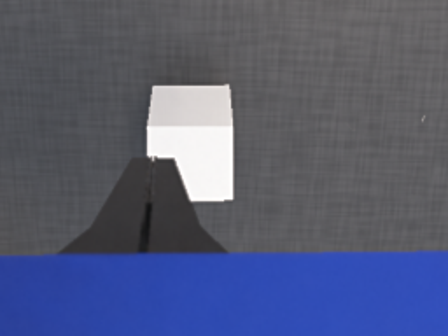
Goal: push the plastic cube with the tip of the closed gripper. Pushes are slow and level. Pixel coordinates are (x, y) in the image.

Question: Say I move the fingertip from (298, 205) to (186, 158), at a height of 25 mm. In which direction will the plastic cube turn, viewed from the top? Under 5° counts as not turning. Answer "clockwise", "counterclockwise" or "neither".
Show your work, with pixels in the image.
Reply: In the image, it goes mostly left.
The center of mass is at (191, 140). Projected to the push's height, it's at (191, 145).
The push's line passes below the center of mass.
Pushing left, below the center of mass, turns it clockwise.
Answer: clockwise
